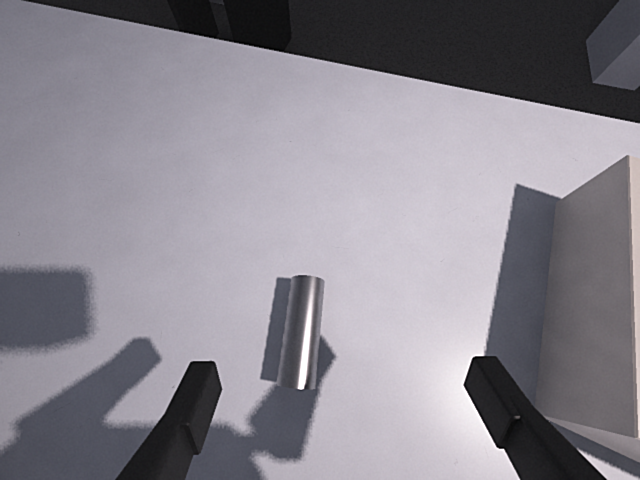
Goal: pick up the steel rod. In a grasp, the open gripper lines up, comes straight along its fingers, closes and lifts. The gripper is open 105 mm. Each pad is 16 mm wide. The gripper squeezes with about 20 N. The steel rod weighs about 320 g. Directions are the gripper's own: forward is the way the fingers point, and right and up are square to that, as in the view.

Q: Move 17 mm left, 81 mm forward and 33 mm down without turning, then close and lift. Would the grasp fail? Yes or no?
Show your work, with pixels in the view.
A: Open fingertips: (239, 310) and (378, 308)
Their height above the table: 14 mm
Way in: clear.
The fingers overlap it by 29 mm from their tips.
Width at the pads: 27 mm
Once gripped, the pads press on it about 5° from head-on.
Weight: about 320 g
Center of mass: (302, 329)
The pads can hold that.
Answer: No

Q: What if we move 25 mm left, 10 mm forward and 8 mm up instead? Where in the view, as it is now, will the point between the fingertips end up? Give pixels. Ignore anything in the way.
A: (286, 342)

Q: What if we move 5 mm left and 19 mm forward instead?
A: (328, 339)
